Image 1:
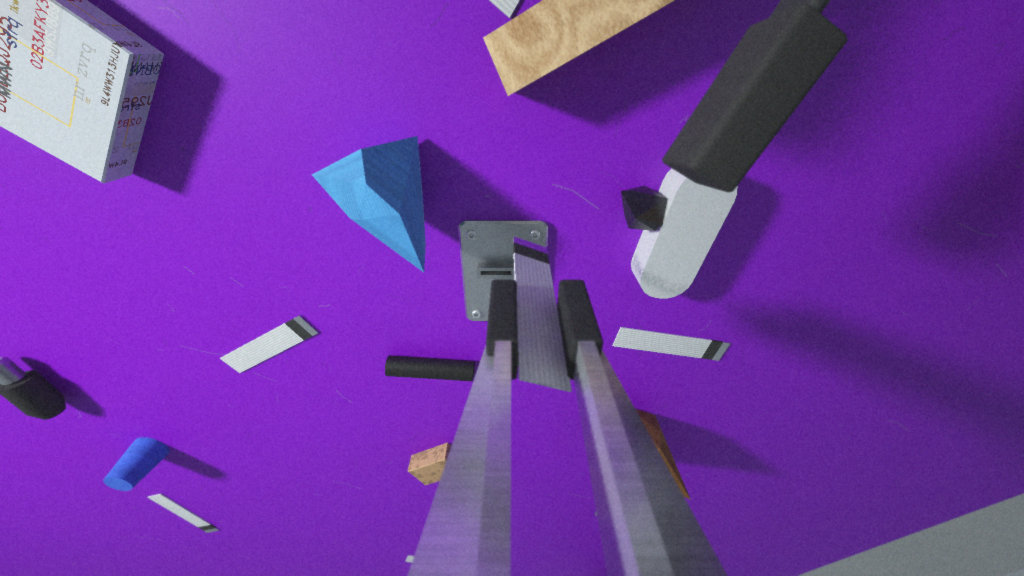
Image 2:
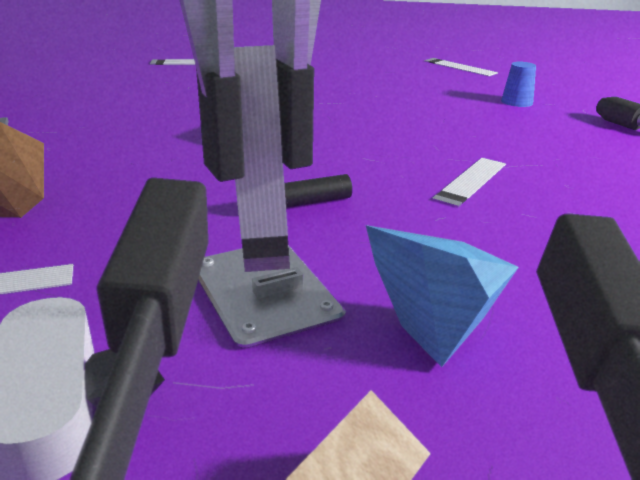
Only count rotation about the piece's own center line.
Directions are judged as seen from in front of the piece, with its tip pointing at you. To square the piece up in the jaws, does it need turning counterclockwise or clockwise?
clockwise

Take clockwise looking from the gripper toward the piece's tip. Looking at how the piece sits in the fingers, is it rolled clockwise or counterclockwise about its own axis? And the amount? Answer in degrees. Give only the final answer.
clockwise, 22 degrees

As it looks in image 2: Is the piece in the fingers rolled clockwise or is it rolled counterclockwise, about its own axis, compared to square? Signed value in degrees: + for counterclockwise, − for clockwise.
-22

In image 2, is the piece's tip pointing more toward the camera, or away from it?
away

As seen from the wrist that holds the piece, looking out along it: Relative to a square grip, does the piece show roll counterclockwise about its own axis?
no
